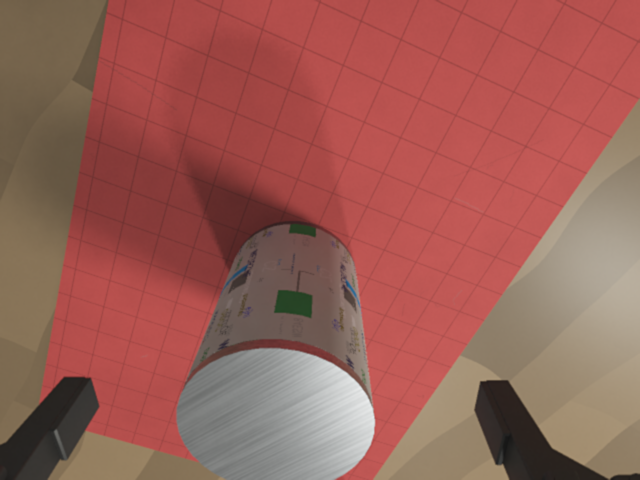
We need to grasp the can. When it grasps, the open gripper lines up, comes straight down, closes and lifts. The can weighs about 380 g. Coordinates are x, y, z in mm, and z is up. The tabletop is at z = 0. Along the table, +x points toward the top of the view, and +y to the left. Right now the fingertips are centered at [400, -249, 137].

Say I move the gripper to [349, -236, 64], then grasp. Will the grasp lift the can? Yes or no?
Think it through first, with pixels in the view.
Open fingertips: [164, 357] and [384, 359]
Their height above the table: 64 mm
Way in: clear.
The fingers overlap it by 46 mm from their tips.
Width at the pads: 73 mm
Once gripped, the pads press on it head-on.
Weight: about 380 g
Center of mass: [287, 334], 7 mm horizontally from the middle of where it's gripped
The pads can hold that.
Answer: Yes

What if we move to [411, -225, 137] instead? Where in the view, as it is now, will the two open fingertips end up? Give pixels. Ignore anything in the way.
[0, 359] and [394, 362]

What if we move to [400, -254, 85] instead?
[174, 291] and [448, 293]

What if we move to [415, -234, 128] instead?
[46, 328] and [421, 331]
